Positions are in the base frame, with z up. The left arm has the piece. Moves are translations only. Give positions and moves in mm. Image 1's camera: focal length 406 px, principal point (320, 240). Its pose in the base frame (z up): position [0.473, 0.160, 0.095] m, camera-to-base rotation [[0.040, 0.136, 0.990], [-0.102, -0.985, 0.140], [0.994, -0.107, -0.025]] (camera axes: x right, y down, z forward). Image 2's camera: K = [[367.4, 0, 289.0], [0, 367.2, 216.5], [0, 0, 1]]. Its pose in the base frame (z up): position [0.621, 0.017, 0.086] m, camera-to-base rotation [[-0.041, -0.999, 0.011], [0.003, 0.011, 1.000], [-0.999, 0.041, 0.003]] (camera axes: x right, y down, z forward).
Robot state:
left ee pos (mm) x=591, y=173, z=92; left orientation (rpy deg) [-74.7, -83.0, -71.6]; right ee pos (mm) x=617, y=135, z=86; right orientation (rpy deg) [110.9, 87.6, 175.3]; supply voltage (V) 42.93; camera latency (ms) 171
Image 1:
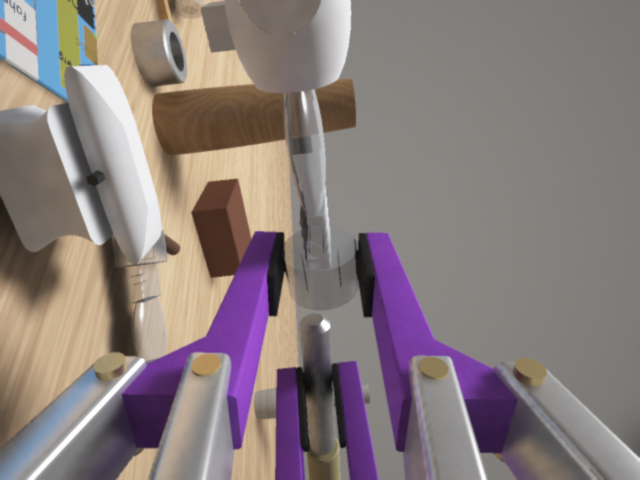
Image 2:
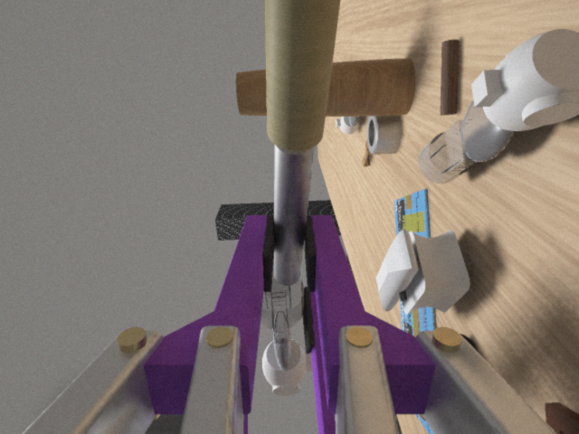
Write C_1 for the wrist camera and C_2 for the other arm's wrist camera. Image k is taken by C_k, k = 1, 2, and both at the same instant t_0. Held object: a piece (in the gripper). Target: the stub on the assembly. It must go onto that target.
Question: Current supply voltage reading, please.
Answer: 42.93 V

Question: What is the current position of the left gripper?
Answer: x=591, y=173, z=92

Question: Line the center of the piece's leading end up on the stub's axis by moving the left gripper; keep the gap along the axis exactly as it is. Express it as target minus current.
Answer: x=-1, y=-1, z=-3
